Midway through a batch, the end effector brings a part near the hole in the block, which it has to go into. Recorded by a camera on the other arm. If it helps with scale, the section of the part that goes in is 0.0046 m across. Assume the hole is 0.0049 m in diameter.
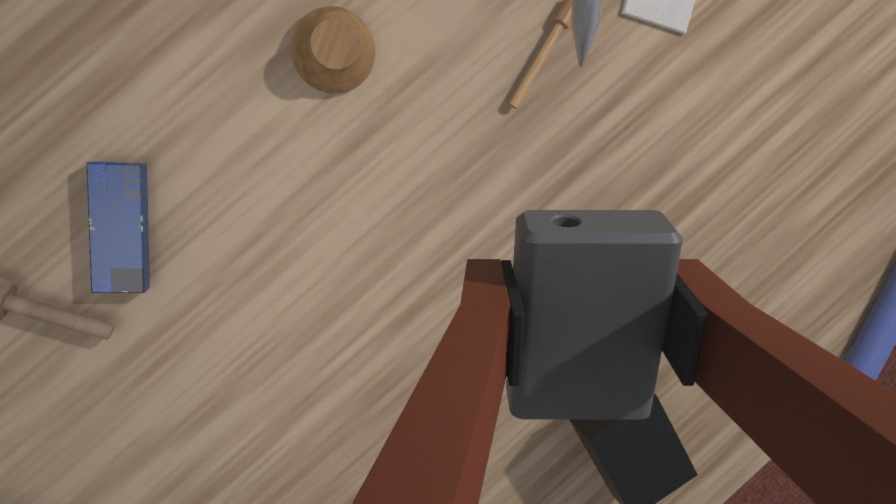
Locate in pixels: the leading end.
[580, 66]
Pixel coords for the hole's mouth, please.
[565, 220]
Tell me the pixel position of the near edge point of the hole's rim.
[565, 226]
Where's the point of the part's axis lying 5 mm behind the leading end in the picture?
[584, 34]
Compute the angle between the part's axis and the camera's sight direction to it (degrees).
79.7
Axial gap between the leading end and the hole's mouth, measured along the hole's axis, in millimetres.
27.6 mm
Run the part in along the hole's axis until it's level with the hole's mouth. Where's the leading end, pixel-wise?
[565, 220]
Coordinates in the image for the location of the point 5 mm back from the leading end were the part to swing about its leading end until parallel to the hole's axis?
[584, 34]
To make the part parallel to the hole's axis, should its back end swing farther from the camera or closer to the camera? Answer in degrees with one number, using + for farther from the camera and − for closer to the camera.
0.0
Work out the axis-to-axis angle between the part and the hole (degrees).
0.0
